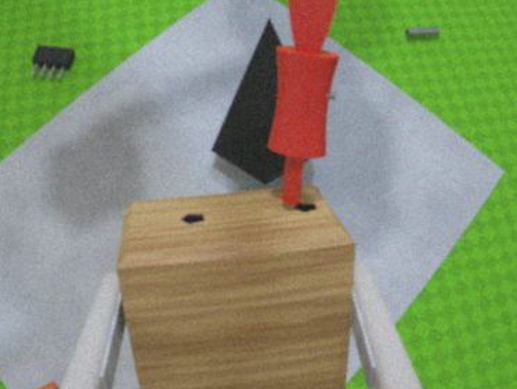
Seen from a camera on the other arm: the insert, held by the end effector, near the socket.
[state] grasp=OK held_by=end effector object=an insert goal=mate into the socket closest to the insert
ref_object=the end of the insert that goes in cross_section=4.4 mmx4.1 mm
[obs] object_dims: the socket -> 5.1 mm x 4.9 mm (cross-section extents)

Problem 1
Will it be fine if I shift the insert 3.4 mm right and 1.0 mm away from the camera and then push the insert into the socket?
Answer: Not yet. Swing the insert's back end 7 degrees left and 5 degrees away from the camera, pivoting on its tip. Twist it 23 degrees counterclockwise, as seen from its back end. Then make that move, and guide it straight in.
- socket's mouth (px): (305, 207)
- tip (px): (290, 201)
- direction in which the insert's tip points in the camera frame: [-0.07, 0.90, 0.42]
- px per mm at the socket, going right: 4.3
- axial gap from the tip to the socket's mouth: 2.0 mm
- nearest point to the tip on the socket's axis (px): (305, 199)
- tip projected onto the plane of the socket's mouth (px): (290, 209)
